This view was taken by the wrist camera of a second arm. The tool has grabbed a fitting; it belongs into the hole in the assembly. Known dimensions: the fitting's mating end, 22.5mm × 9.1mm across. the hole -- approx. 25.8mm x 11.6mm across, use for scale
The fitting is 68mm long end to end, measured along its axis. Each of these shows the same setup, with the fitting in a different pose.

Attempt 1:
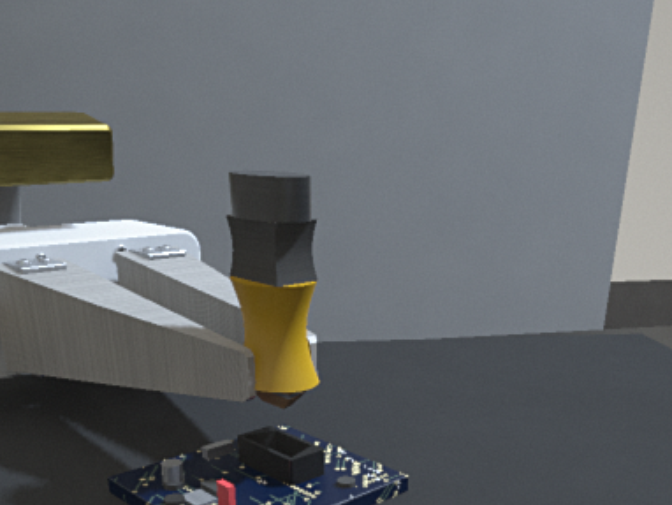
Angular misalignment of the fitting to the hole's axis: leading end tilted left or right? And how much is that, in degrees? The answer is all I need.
0°
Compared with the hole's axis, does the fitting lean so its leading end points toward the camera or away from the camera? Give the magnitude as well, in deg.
0°

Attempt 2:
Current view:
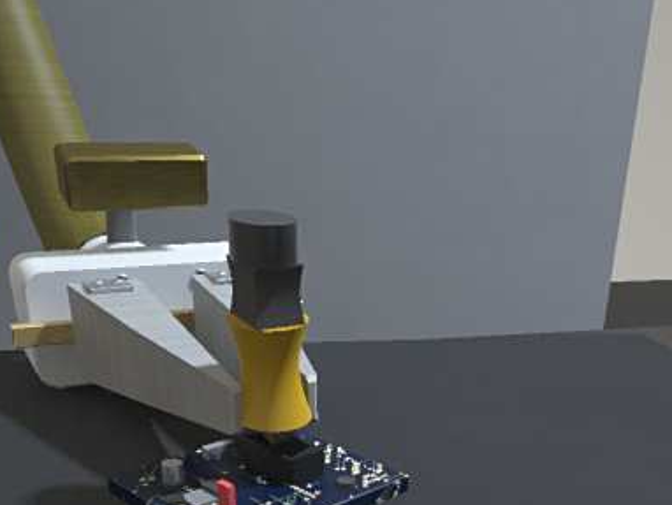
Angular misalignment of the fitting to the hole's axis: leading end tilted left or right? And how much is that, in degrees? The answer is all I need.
right, 1°
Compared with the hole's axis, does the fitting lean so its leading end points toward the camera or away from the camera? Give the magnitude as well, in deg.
away, 2°

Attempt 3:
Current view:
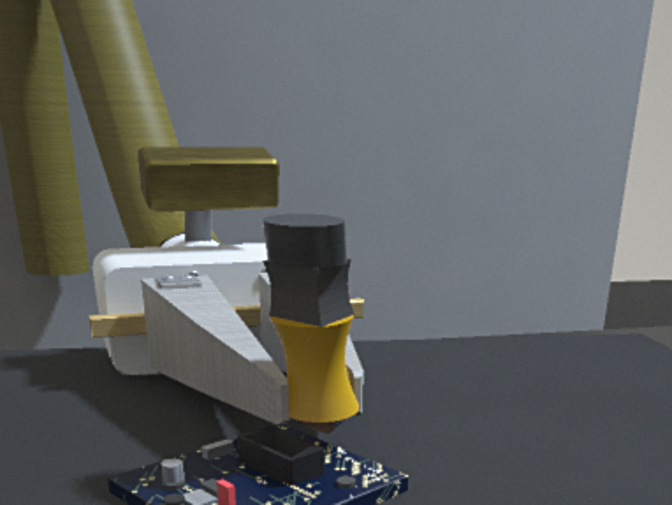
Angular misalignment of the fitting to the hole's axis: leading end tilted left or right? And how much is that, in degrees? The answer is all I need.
right, 4°
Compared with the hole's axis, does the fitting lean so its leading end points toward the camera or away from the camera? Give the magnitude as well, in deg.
away, 3°

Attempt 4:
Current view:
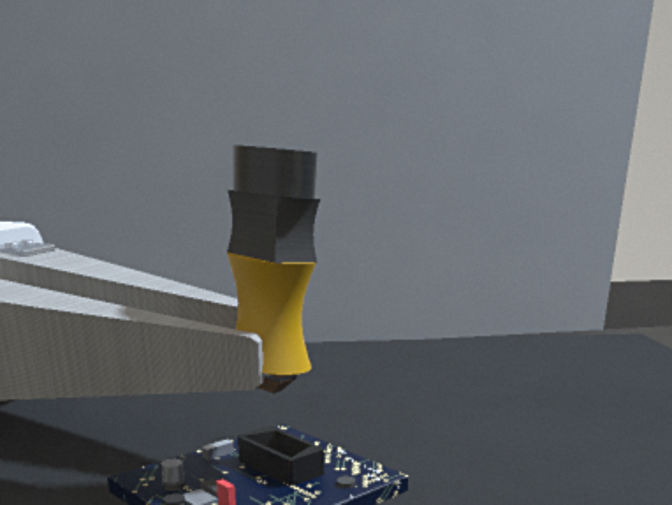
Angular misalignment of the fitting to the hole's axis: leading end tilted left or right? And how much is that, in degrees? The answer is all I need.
left, 4°
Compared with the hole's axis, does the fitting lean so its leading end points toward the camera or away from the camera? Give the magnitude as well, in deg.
toward, 3°

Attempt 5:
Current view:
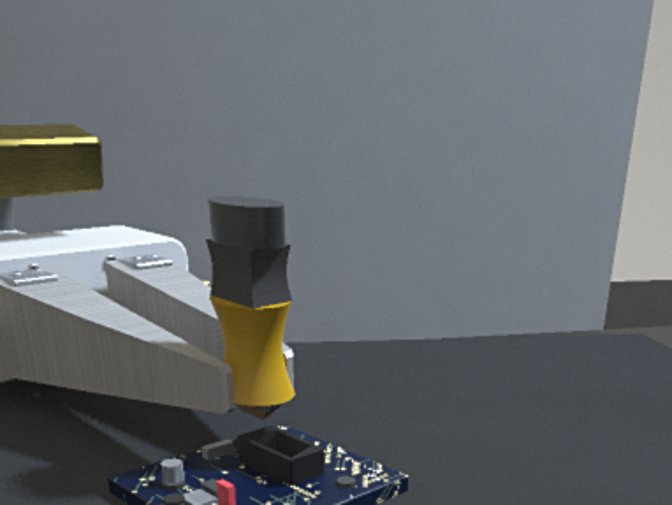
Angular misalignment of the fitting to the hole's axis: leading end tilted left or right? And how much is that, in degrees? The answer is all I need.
0°
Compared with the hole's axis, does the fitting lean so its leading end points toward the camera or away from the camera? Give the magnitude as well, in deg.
away, 1°

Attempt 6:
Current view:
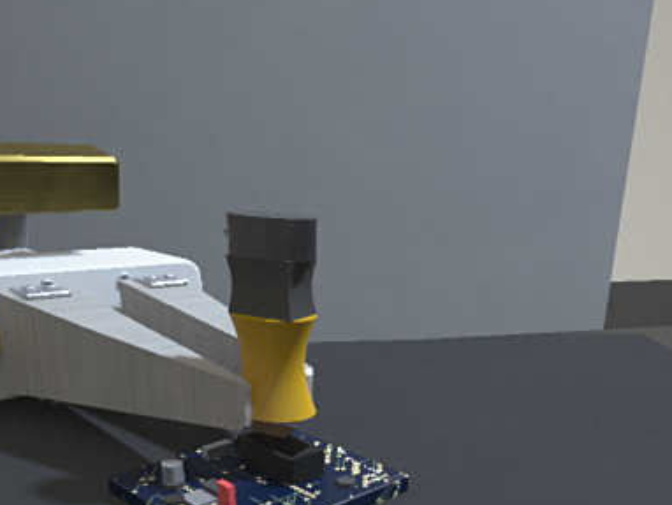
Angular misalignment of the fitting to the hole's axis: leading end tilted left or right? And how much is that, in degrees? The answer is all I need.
left, 2°
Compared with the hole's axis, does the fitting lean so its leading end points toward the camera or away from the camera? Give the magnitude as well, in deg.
toward, 1°

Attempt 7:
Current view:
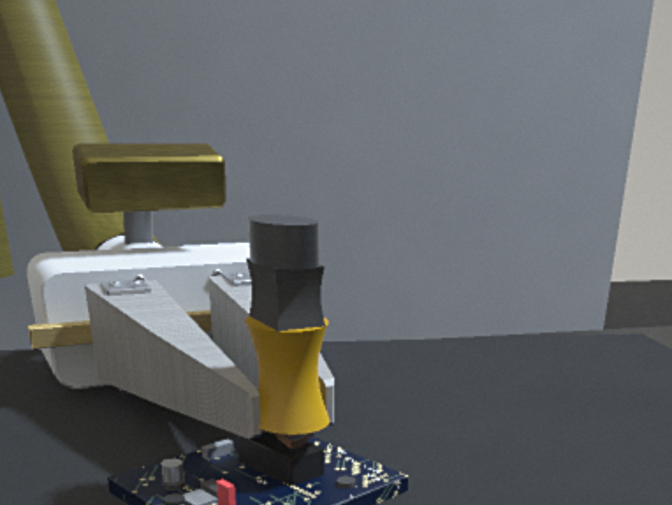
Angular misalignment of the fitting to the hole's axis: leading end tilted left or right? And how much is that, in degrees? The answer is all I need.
0°
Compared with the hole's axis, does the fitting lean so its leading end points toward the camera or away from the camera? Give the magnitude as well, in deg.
toward, 1°

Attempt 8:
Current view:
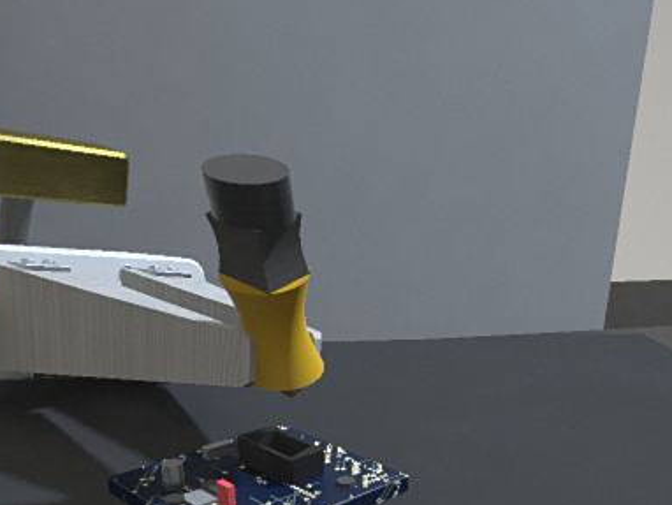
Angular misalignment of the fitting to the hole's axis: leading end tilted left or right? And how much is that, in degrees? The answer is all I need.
right, 7°
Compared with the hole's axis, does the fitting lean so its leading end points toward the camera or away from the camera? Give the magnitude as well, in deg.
away, 15°
